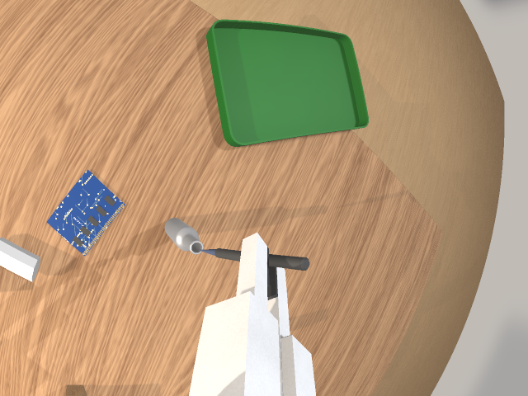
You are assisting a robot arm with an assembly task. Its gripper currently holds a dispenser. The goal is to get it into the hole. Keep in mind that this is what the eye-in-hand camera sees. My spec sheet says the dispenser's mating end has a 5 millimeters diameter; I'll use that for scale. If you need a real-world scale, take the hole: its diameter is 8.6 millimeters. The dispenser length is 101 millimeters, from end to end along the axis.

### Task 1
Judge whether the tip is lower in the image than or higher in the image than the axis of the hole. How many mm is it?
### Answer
0.1 mm higher

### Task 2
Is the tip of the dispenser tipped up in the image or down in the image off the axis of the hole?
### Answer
Down

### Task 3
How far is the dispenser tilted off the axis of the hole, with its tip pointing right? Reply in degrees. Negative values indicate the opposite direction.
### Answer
-14

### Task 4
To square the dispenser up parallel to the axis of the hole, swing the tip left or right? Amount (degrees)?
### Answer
14° right

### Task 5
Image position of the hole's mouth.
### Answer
(196, 247)

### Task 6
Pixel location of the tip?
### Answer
(199, 250)

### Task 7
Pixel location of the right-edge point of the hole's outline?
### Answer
(202, 247)

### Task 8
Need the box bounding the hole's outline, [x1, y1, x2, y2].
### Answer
[191, 242, 202, 252]

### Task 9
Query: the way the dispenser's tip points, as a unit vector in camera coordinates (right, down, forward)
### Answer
[-0.69, 0.07, 0.72]

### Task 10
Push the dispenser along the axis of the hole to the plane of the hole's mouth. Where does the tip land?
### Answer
(196, 247)

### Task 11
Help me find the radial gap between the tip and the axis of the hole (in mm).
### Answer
0.1
